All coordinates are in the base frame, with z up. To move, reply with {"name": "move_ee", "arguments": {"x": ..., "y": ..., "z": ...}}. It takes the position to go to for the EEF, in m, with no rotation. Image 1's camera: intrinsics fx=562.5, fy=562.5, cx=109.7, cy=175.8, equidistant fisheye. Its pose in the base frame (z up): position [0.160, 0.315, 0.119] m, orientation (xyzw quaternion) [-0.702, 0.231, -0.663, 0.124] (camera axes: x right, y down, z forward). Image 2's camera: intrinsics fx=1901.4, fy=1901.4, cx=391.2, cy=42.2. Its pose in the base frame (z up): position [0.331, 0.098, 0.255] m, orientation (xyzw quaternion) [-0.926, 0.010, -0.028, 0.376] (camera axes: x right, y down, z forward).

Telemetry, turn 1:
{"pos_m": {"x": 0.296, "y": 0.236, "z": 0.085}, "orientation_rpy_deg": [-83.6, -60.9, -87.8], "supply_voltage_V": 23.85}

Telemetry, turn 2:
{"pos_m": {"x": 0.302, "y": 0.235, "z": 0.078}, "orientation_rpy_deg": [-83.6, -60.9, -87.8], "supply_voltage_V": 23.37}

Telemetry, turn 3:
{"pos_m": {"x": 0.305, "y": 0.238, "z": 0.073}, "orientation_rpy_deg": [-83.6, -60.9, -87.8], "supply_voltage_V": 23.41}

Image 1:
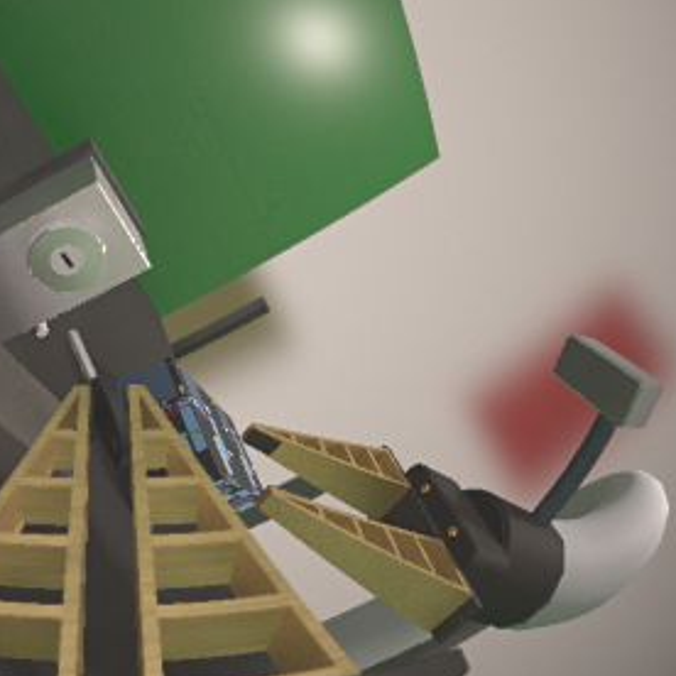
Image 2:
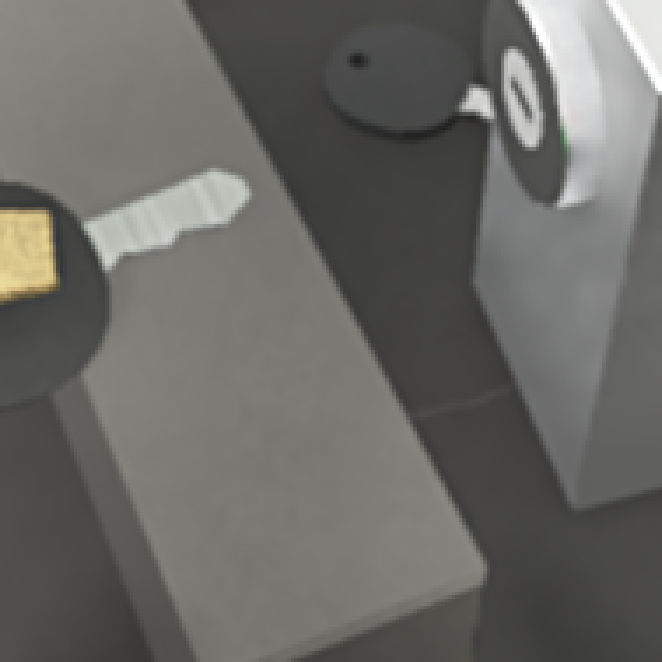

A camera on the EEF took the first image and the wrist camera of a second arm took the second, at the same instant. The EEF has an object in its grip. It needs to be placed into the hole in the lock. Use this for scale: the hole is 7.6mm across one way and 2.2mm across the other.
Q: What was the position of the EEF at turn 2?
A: {"x": 0.302, "y": 0.235, "z": 0.078}

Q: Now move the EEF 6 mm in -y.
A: {"name": "move_ee", "arguments": {"x": 0.305, "y": 0.232, "z": 0.073}}
